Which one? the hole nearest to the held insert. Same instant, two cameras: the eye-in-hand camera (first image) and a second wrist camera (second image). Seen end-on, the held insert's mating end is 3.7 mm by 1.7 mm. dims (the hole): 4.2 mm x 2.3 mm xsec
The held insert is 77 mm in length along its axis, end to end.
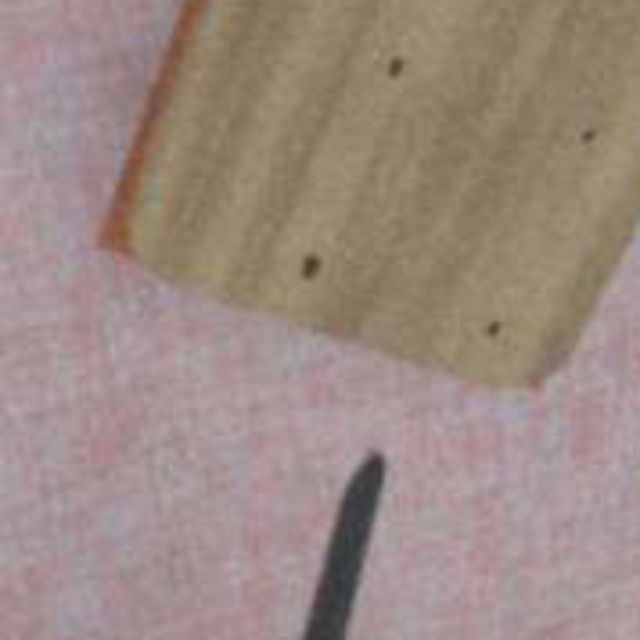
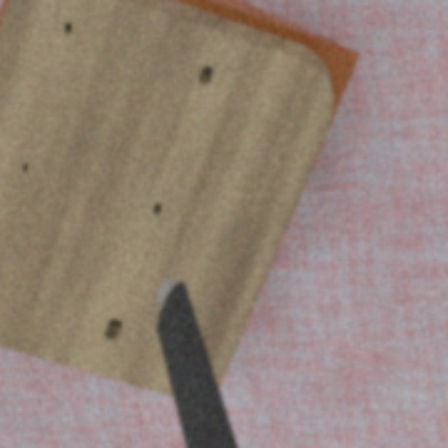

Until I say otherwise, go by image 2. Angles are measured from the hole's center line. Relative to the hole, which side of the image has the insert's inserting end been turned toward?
Left
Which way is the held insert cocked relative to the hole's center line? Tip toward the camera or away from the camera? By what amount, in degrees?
away, 4 deg
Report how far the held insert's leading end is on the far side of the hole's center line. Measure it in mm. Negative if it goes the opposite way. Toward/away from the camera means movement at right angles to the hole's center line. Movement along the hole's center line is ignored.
9
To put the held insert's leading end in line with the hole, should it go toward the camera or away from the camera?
toward
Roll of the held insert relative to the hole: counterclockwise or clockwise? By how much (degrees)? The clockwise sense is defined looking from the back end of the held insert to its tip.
Can't tell exactly from this view: somewhere between 5 deg clockwise and 29 deg counterclockwise. A closer look or another angle would help.
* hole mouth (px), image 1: (310, 268)
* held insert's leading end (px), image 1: (371, 458)
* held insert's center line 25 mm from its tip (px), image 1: (327, 620)
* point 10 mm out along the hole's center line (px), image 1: (314, 299)
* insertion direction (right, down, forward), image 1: [0.00, -0.38, 0.92]
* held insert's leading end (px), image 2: (166, 290)
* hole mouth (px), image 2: (206, 75)
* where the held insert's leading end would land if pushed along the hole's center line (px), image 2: (194, 117)
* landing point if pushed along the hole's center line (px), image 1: (330, 210)
